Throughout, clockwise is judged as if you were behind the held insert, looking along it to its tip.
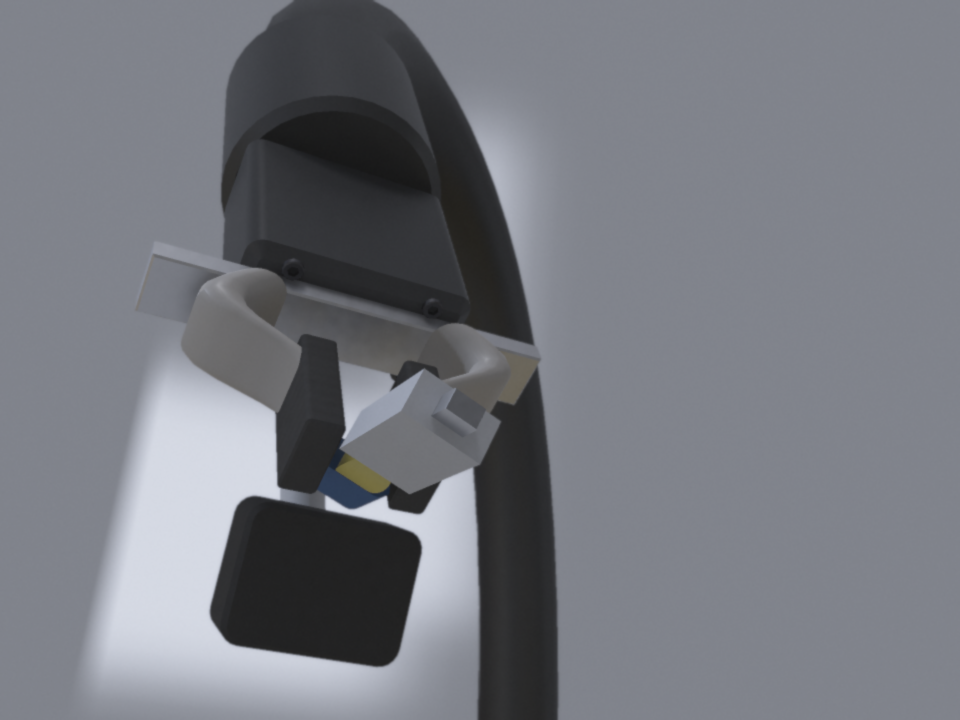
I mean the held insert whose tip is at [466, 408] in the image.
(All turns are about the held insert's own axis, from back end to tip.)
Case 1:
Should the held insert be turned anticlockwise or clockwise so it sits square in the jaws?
Clockwise
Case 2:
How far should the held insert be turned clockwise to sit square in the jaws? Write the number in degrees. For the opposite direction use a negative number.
21
